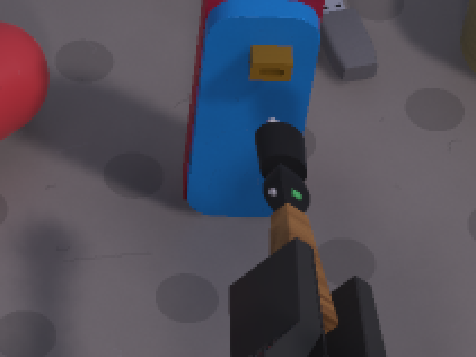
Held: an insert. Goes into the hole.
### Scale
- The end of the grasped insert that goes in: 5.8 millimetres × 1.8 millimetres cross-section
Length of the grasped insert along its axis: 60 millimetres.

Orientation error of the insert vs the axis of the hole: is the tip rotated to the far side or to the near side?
Far side
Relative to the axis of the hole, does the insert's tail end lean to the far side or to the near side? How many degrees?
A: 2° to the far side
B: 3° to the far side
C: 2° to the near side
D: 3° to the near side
D
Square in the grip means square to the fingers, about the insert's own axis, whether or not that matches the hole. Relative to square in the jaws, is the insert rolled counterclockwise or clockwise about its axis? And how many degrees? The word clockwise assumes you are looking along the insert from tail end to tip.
Can't tell exactly from this view: somewhere between 6° clockwise and 25° counterclockwise. I'd look again from closer, or from another side.
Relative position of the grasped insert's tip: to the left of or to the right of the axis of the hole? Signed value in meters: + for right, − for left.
0.0010
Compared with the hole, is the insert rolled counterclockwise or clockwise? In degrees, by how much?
Can't tell exactly from this view: somewhere between 50° clockwise and 20° clockwise. A closer look or another angle would help.
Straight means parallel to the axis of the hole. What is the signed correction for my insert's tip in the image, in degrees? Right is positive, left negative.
3°
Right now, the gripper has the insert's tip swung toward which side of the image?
Left
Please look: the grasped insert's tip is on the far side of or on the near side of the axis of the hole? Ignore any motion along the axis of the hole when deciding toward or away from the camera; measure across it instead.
Near side
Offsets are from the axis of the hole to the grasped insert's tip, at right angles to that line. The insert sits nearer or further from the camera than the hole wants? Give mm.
Nearer, 8.9 mm.
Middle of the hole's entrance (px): (271, 72)
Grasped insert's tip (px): (277, 124)
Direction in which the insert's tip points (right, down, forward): [-0.02, -0.81, 0.59]
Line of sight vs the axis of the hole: 45°
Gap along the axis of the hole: 0.0254 m
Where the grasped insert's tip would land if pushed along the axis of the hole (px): (273, 44)
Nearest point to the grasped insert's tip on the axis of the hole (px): (274, 151)
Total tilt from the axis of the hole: 5°
